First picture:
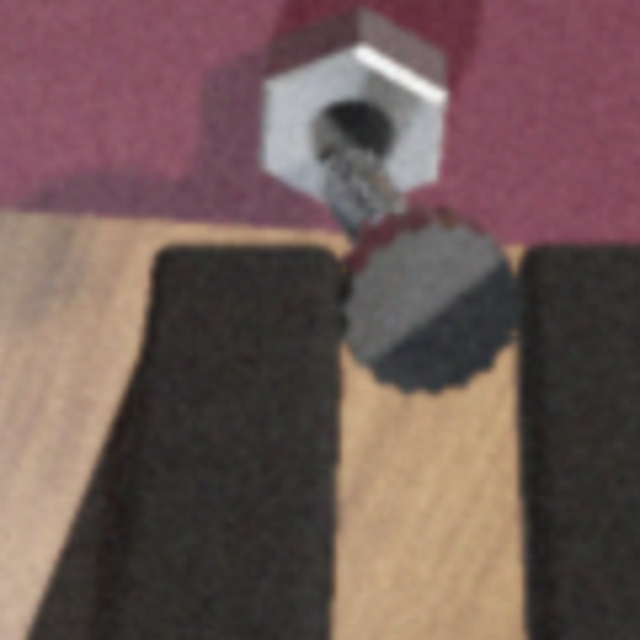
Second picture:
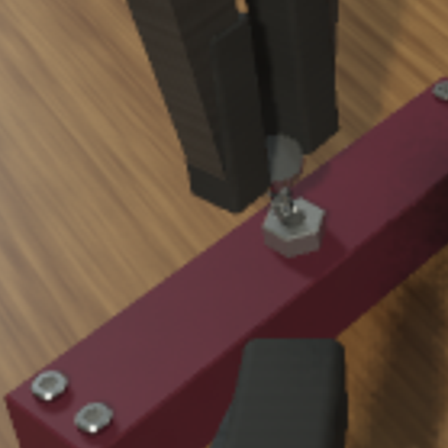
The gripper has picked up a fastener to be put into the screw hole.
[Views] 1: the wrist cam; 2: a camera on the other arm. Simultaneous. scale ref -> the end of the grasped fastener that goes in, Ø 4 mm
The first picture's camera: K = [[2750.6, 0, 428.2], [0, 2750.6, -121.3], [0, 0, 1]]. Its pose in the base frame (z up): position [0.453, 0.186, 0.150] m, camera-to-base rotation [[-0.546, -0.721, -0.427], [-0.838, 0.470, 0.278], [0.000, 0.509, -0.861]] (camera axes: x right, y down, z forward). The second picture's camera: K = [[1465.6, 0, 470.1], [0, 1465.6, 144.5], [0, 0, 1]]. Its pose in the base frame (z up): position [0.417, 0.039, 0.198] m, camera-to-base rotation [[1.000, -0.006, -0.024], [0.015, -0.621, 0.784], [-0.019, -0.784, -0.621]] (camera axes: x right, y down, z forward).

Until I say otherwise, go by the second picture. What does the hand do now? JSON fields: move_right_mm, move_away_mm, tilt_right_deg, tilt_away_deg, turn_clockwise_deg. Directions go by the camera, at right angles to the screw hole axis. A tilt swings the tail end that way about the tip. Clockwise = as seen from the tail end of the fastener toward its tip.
{"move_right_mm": 1.8, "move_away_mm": -1.8, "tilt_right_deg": 0, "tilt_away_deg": 21, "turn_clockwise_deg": 0}
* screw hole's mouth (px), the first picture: (351, 135)
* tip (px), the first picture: (351, 179)
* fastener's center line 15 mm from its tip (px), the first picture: (416, 283)
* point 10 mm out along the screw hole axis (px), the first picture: (346, 244)
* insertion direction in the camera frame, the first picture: [0.00, -0.51, 0.86]
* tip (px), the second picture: (282, 209)
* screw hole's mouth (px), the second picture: (293, 217)
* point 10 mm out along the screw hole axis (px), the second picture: (288, 175)
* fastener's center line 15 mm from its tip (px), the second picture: (277, 168)
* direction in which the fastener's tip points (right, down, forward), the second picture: [-0.05, 0.52, 0.86]
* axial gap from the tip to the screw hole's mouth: 0.8 mm
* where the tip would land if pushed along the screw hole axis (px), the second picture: (282, 212)
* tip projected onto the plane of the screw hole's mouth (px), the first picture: (351, 171)
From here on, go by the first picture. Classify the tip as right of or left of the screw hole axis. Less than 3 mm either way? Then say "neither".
neither
